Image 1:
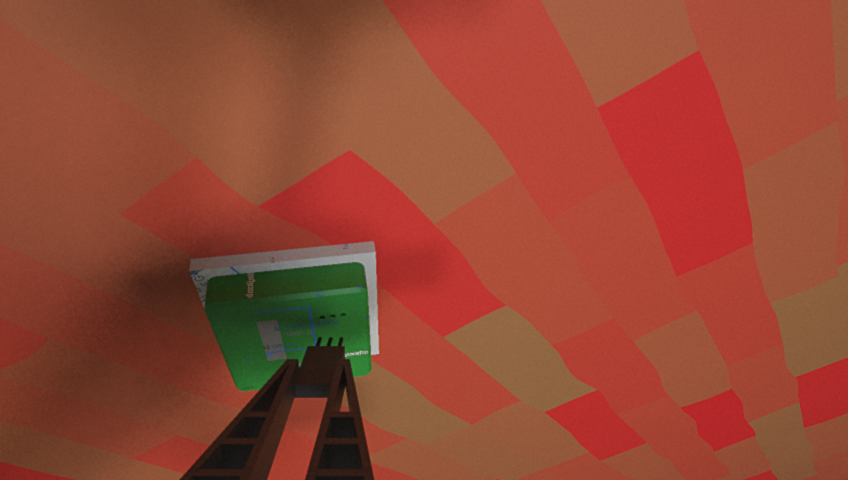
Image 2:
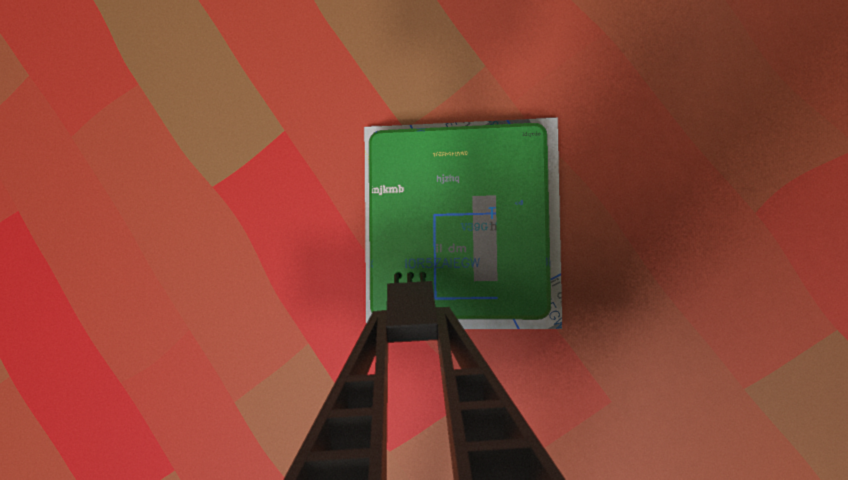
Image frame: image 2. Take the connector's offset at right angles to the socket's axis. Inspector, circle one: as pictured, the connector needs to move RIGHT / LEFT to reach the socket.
Left

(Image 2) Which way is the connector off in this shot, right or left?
It's off to the right.

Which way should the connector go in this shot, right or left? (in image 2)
It should go left.

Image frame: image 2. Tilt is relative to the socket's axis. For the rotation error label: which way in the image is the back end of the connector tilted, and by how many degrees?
Right, 10.2°

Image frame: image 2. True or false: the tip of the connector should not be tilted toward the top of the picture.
True
